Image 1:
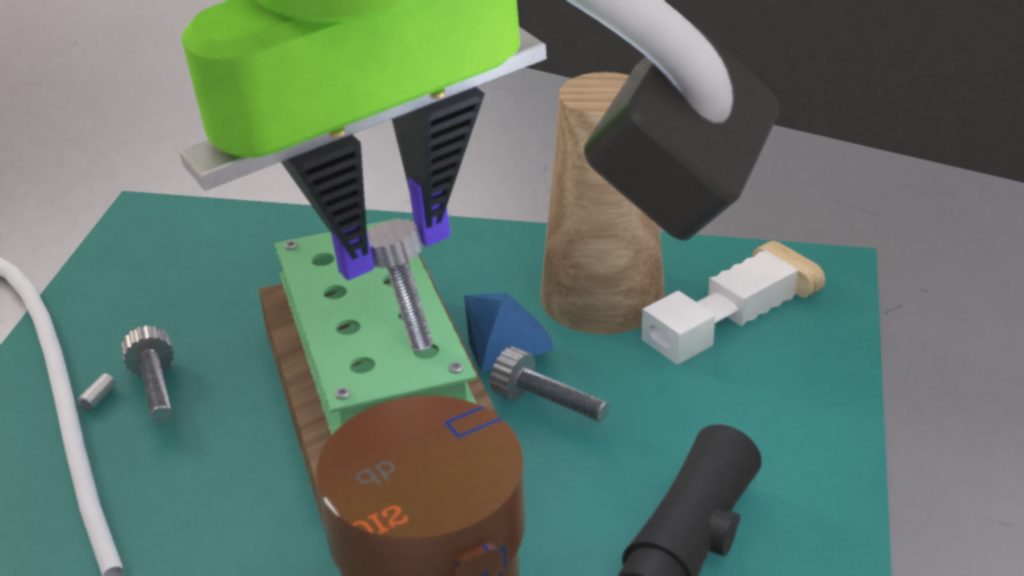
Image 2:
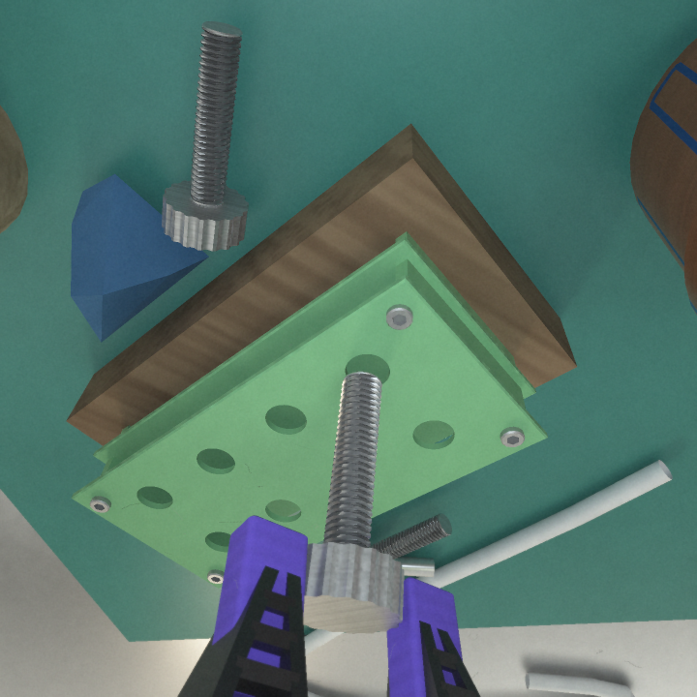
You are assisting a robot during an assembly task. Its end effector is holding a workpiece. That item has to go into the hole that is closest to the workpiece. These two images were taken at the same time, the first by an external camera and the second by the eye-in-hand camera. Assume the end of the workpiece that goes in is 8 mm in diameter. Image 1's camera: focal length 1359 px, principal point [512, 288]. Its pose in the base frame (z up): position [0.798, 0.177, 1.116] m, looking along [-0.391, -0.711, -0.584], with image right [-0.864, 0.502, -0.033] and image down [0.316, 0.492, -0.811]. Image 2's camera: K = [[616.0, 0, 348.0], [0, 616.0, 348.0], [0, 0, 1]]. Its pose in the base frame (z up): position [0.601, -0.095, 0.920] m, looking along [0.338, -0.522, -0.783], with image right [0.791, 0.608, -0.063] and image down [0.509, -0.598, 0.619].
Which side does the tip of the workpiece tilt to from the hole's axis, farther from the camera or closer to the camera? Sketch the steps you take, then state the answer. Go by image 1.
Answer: If it were straight, the workpiece would be seen about 52° from end-on
It's seen about 60° from end-on
Its tail end leans 60 - 52 = 8° farther from the camera, so its tip points closer to the camera
So: Closer

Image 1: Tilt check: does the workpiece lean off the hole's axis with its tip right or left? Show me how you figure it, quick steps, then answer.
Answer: Tip at [422, 345]
30 mm back along its center line: [399, 270]
If it were straight, that would be at [415, 274]
The difference has a component of 16.0 px left
At about 3.02 px/mm, that's 16.0 / 3.02 = 5.3 mm
Its tail end leans asin(5.3 / 30) = 10° that way, so its tip points right
So: Right

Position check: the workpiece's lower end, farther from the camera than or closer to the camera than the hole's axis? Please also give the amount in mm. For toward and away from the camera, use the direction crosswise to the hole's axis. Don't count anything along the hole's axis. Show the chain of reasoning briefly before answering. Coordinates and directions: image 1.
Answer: Image 1: tip at [422, 345], hole at [426, 350]
Image 2: tip at [362, 382], hole at [367, 371]
Let g be the gap along the axis, d the offset away from image 1's camera, and s the offset to the right in image 1
s ≈ -1.1 mm
In image 1 it looks 2.0 mm out along the axis: 0.79 g + 0.62 d = 2.0
In image 2 it looks -0.9 mm across the axis (right is positive): -0.87 d - 0.5 s = -0.9
Solving: g = 1.2 mm, d = 1.7 mm
So: 1.7 mm farther

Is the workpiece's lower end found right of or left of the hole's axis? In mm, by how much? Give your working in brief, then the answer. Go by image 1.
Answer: Tip at [422, 345], hole at [426, 350]
Gap along the axis ≈ 1.2 mm
Pushed straight in, it lands at [422, 348]
Its miss has a component of 3.2 px left
Scale that way ≈ 2.92 px/mm
Offset = 3.2 / 2.92 = 1.1 mm
So: 1.1 mm left
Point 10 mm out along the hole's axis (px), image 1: [424, 327]
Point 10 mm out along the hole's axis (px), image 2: [365, 406]
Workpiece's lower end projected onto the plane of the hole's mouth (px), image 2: [362, 378]
